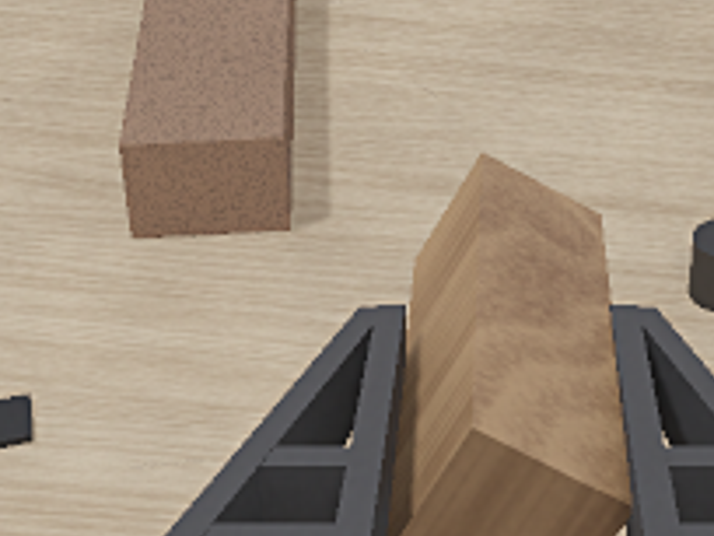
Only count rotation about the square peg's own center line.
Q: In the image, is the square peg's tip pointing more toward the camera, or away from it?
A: Away

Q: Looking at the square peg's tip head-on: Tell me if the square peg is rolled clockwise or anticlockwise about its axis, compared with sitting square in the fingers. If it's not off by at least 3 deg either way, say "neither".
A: Anticlockwise

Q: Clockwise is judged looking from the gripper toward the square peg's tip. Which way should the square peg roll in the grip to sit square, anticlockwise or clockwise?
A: Anticlockwise

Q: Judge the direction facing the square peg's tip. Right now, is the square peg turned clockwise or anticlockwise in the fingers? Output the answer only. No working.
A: Anticlockwise
